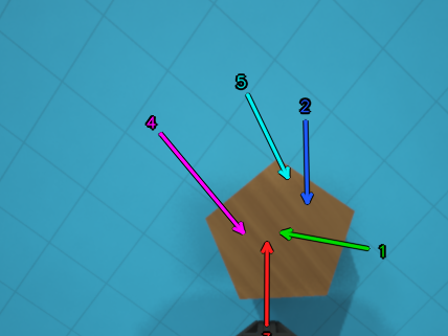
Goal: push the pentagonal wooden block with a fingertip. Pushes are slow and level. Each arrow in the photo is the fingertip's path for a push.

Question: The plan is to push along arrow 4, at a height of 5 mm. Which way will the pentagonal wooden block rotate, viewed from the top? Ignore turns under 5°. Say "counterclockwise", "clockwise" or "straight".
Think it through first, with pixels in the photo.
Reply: The push goes from [160, 133] to [242, 232].
In the photo, it goes mostly down.
The center of mass is at [279, 232].
The push's line passes left of the center of mass.
Pushing down, left of the center of mass, turns it counterclockwise.
Answer: counterclockwise
